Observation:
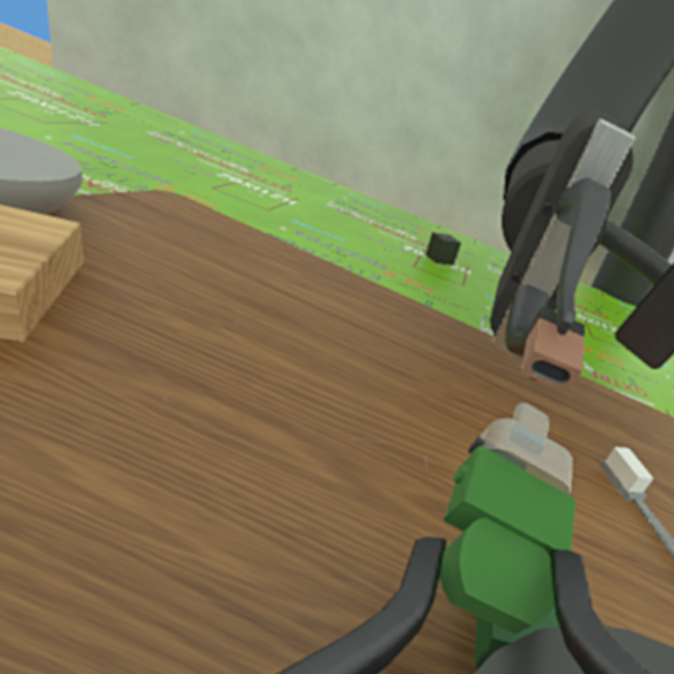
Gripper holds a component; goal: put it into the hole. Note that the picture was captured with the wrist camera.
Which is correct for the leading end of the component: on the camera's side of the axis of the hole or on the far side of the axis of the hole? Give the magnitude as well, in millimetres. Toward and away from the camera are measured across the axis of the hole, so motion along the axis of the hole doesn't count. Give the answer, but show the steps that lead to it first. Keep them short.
Tip at [532, 413], hole at [550, 372]
Gap along the axis ≈ 18.4 mm
Pushed straight in, it lands at [539, 371]
Its miss has a component of 1.4 px away from the camera
Scale that way ≈ 2.33 px/mm
Offset = 1.4 / 2.33 = 0.6 mm
So: Far side, 0.6 mm

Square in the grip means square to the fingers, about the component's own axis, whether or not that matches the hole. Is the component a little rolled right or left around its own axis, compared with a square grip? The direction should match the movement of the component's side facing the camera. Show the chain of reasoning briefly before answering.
Across its tip, its midline runs from [518, 405] to [546, 422]
Square in the fingers, that would run from [515, 410] to [550, 416]
So it's rolled about 28° right
So: Right

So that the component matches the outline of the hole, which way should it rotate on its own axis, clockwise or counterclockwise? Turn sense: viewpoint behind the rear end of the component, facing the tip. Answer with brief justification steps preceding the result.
Across its tip, its midline runs from [518, 405] to [546, 422]
Matched to the hole, that would run from [516, 406] to [548, 420]
So it's rolled about 9° clockwise
So: Counterclockwise

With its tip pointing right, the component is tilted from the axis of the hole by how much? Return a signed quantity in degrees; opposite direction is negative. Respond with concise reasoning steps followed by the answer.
Tip at [532, 413]
50 mm back along its center line: [502, 561]
If it were straight, that would be at [507, 571]
The difference has a component of 6.2 px left
At about 4.42 px/mm, that's 6.2 / 4.42 = 1.4 mm
Its rear end leans asin(1.4 / 50) = 2° that way, so its tip points right
So: +2

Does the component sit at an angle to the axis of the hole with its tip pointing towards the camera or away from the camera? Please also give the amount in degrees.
Away, 5°

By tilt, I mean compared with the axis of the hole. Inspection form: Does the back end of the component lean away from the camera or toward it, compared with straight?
The back end leans 5° toward the camera.
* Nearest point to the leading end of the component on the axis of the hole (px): [545, 414]
